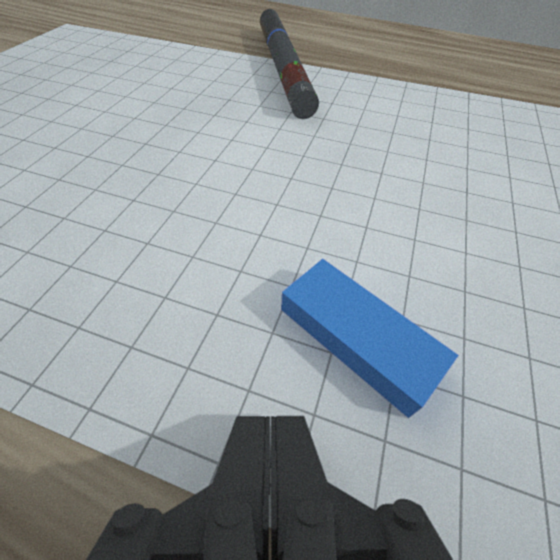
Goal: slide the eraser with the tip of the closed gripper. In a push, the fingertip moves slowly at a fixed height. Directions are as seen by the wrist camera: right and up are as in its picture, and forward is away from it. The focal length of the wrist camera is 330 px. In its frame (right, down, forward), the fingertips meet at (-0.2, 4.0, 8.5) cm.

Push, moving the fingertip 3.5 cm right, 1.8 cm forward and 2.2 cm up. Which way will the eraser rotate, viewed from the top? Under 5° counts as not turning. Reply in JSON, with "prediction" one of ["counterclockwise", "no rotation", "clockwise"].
{"prediction": "counterclockwise"}

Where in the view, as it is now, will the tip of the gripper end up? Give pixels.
(383, 337)

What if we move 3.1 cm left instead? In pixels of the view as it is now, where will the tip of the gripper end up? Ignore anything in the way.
(149, 435)

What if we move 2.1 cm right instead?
(352, 435)

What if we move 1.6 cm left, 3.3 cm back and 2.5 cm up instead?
(158, 374)
